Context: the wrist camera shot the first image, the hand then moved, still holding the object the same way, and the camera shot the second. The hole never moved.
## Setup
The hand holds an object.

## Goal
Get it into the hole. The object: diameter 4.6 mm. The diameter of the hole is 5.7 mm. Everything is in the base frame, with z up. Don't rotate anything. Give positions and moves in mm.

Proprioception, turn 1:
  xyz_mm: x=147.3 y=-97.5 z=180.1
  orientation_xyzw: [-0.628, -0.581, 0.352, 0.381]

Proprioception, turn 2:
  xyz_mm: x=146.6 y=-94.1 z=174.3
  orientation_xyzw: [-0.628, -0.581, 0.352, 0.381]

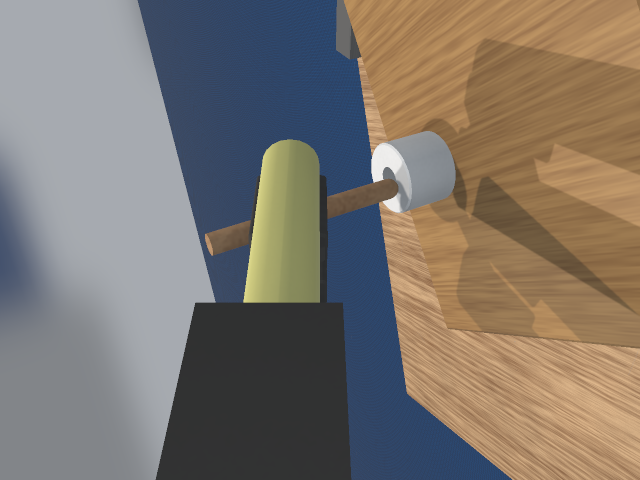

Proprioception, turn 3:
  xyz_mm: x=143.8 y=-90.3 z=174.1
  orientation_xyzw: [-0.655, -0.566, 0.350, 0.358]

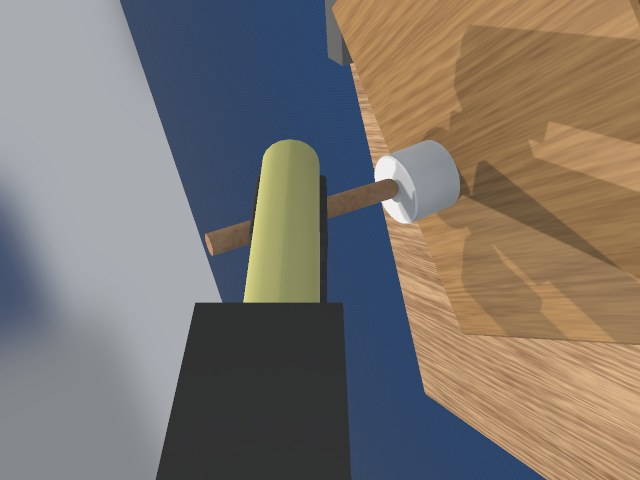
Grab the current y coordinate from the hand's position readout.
-90.3

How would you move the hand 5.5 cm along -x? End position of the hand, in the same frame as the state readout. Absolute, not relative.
x=88.8 y=-90.3 z=174.1
